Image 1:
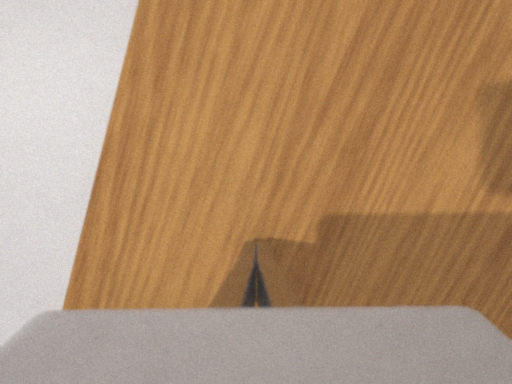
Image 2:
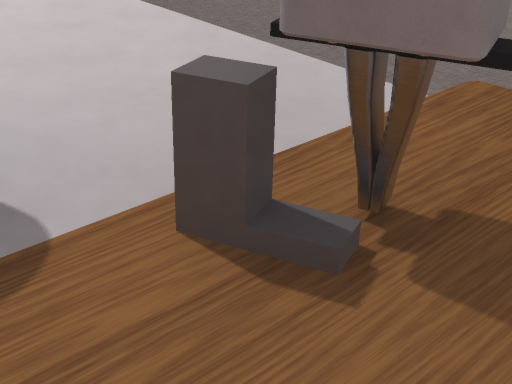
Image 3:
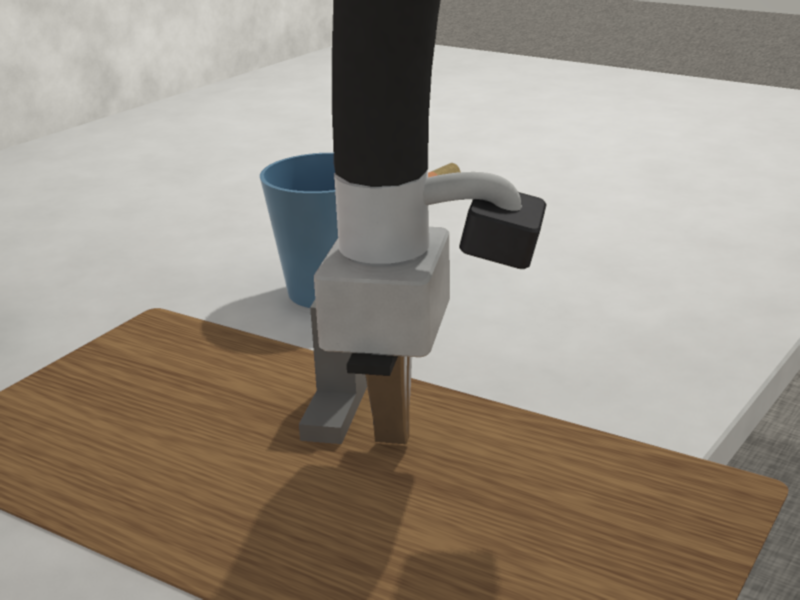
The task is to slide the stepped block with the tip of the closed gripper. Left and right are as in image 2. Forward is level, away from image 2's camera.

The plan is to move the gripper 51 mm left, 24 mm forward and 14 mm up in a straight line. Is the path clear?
Yes
